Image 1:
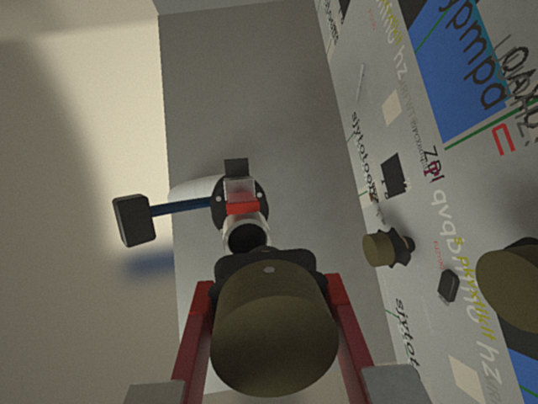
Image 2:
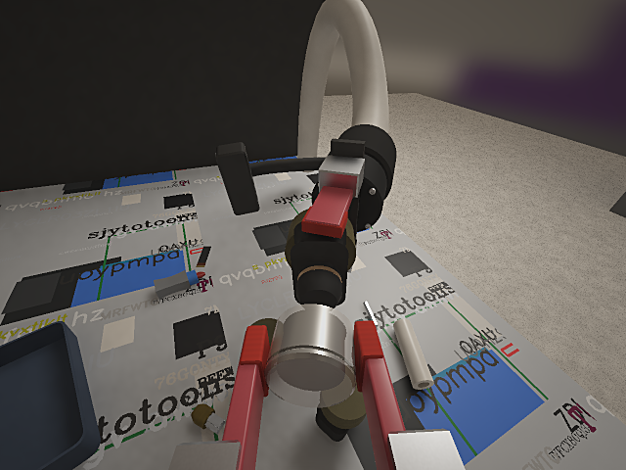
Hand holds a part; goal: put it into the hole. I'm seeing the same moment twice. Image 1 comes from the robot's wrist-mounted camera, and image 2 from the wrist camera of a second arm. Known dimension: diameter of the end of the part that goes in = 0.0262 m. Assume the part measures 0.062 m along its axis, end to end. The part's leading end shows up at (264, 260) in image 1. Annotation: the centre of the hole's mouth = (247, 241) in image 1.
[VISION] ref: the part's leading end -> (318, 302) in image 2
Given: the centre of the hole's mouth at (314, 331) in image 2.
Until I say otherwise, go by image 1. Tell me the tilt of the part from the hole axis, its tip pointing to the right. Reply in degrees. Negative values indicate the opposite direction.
+5

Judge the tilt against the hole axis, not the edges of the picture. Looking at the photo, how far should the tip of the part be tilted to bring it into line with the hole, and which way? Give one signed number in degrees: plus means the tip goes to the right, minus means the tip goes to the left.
-5°

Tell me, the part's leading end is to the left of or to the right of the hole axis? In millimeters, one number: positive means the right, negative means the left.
+8

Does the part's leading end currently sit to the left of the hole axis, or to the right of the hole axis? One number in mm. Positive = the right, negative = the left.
+8

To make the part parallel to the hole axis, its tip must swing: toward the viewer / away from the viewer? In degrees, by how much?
Toward, 3 deg

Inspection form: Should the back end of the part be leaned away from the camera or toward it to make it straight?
The back end should be leaned 3° away from the camera.
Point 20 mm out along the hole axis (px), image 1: (250, 256)
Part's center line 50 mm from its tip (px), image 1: (272, 324)
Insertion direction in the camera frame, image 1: [-0.18, -0.31, 0.93]
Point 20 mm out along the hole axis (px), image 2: (317, 299)
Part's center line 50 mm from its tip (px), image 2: (320, 244)
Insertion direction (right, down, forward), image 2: [-0.09, 0.52, -0.85]
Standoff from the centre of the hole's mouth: 26 mm
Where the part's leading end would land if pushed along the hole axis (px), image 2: (314, 343)
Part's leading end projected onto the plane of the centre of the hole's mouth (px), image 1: (258, 240)
